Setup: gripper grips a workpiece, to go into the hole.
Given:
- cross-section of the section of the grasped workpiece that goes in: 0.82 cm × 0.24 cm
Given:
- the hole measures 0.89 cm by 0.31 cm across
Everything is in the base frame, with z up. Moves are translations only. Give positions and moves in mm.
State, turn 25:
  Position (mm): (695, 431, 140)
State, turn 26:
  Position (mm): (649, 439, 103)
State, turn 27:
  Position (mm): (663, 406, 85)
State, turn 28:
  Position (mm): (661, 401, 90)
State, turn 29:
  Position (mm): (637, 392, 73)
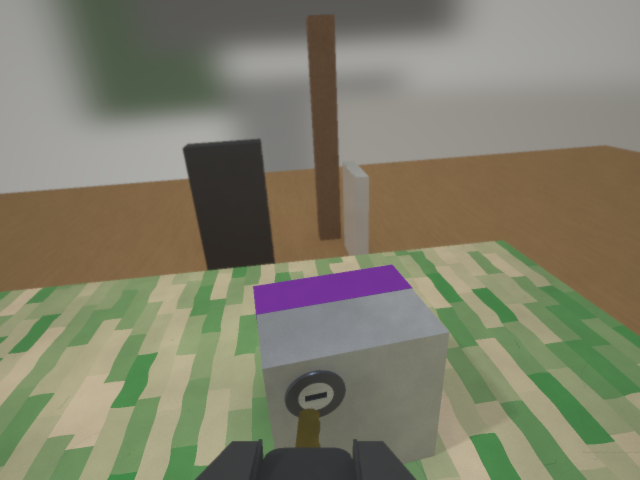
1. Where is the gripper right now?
(637, 392, 73)
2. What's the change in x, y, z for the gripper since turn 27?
(-26, -14, -12)
